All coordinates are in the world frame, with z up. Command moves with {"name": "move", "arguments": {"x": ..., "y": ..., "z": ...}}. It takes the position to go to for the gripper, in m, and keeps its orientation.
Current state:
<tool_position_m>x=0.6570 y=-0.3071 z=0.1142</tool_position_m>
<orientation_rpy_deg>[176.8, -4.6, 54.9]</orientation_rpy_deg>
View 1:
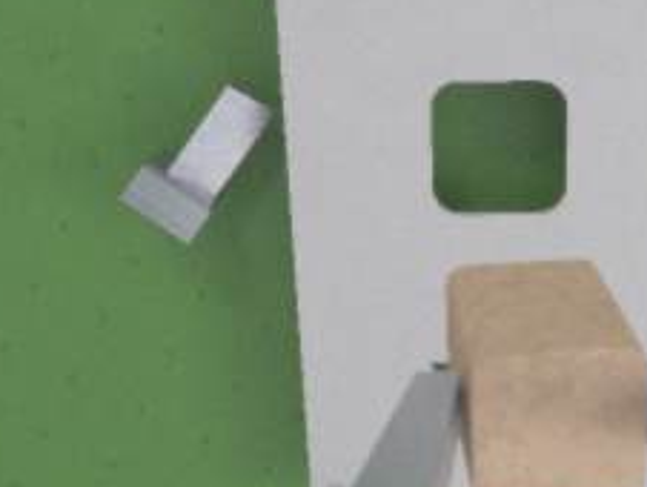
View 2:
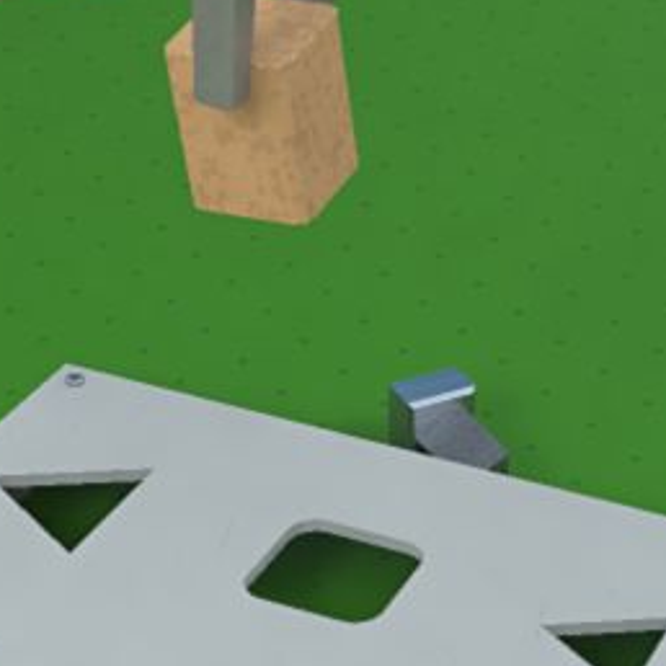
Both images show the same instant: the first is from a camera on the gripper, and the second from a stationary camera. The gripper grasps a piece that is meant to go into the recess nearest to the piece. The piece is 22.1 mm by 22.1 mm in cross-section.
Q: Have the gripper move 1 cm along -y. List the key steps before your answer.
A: Now at x=0.6570 y=-0.3071 z=0.1142
Move by x=0.0000 y=-0.0100 z=0.0000
x: 0.6570 + 0.0000 = 0.6570
y: -0.3071 - 0.0100 = -0.3171
z: 0.1142 + 0.0000 = 0.1142
=> {"name": "move", "arguments": {"x": 0.6570, "y": -0.3171, "z": 0.1142}}

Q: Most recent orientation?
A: [176.8, -4.6, 54.9]
